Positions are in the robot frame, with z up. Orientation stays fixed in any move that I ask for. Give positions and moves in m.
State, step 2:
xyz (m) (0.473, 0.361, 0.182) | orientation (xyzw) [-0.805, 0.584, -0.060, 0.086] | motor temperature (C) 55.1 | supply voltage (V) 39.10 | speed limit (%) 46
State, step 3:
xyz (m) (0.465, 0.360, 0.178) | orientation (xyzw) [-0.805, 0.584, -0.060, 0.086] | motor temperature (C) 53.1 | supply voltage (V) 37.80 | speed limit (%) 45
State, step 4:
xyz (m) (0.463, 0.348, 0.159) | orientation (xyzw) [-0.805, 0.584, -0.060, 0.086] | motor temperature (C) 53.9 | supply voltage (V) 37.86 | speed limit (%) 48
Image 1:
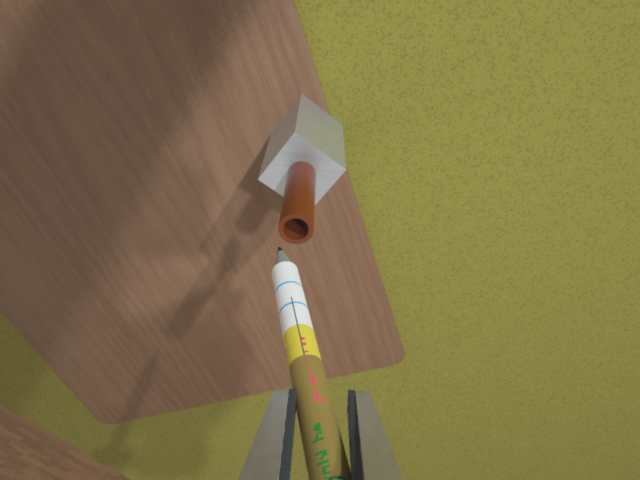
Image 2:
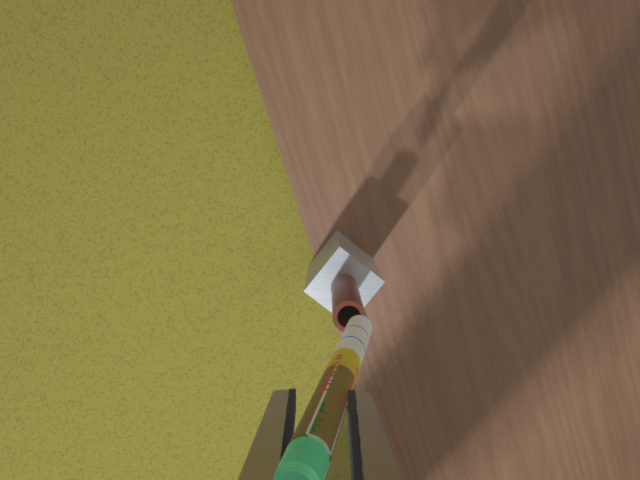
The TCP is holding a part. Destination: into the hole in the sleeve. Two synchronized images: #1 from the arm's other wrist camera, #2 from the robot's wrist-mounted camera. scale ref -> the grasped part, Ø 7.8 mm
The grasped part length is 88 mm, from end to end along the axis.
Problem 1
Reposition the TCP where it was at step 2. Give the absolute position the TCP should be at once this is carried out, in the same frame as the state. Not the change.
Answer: (0.473, 0.361, 0.182)
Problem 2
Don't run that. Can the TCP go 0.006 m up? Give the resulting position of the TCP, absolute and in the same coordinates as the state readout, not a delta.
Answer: (0.463, 0.348, 0.165)
